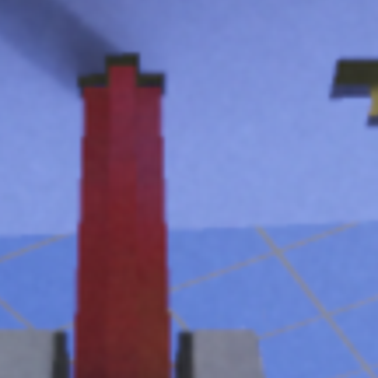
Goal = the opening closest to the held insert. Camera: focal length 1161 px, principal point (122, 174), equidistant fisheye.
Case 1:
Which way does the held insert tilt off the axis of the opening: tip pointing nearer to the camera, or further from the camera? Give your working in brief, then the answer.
If it were straight, the held insert would be seen about 46° from end-on
It's seen about 38° from end-on
Its back end leans 46 - 38 = 8° nearer to the camera, so its tip points further from the camera
Answer: further
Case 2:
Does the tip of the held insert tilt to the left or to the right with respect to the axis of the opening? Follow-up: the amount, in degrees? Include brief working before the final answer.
Tip at (122, 97)
30 mm back along its center line: (122, 256)
If it were straight, that would be at (135, 277)
The difference has a component of 11.2 px to the left
At about 8.44 px/mm, that's 11.2 / 8.44 = 1.3 mm
Its back end leans asin(1.3 / 30) = 2° that way, so its tip points to the right
Answer: right, 2°
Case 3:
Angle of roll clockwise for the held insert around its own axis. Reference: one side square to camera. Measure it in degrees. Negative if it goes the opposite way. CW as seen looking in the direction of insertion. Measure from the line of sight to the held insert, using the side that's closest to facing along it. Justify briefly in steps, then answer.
Across its tip, its midline runs from (83, 97) to (161, 97)
Square to the camera, that would run from (83, 97) to (161, 97)
So it's rolled about 0°
Answer: 0
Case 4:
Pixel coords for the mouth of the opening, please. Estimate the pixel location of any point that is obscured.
(122, 85)
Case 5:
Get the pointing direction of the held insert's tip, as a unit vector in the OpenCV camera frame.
[0.00, -0.67, 0.74]
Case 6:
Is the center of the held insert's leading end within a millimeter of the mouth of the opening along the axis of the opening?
yes
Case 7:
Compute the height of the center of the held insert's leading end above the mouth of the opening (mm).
0.9 mm
